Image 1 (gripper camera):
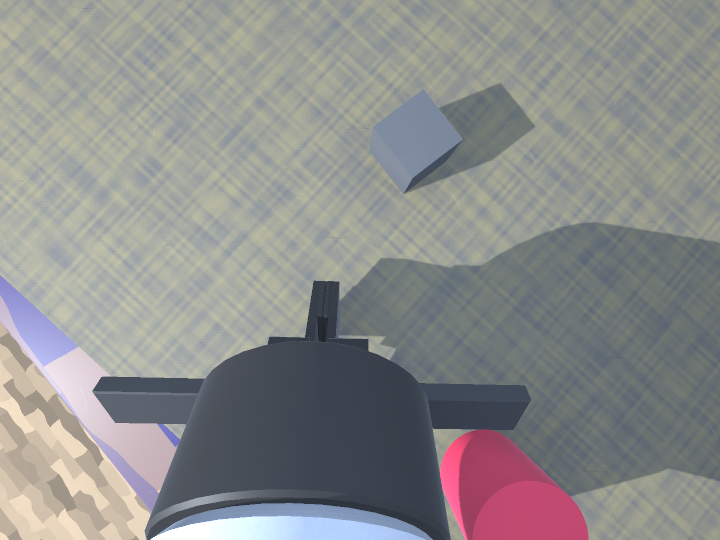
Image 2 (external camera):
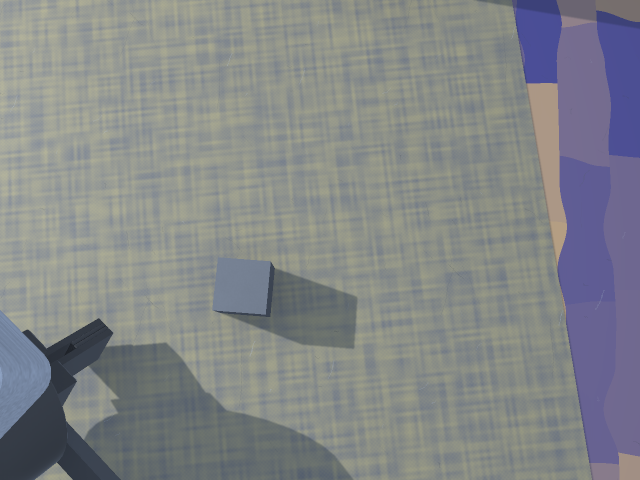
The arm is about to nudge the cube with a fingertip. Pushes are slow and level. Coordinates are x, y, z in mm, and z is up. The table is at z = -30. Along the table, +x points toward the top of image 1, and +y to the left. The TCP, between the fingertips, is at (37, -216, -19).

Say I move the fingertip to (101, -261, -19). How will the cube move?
It slides, and turns counterclockwise by about 60° (seen from above).
